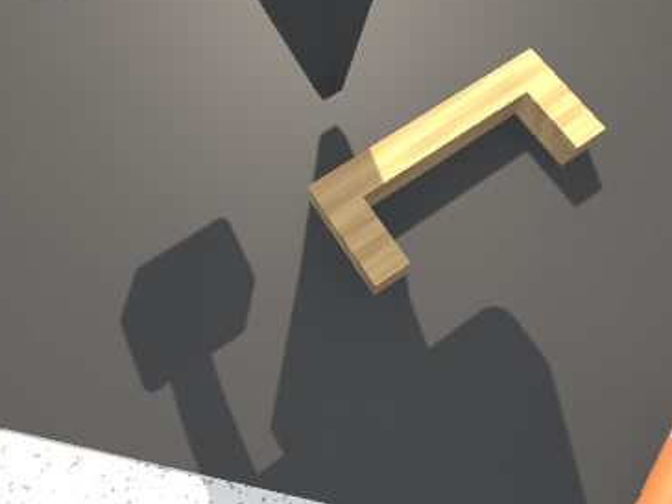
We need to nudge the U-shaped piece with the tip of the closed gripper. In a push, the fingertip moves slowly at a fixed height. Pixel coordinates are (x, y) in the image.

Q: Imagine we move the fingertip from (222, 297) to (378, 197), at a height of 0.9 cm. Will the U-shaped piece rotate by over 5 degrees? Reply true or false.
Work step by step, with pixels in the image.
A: In the image, it goes mostly right.
The center of mass is at (445, 152).
The push's line passes through the center of mass.
Pushing right, through the center of mass, slides it with almost no turn.
Answer: false
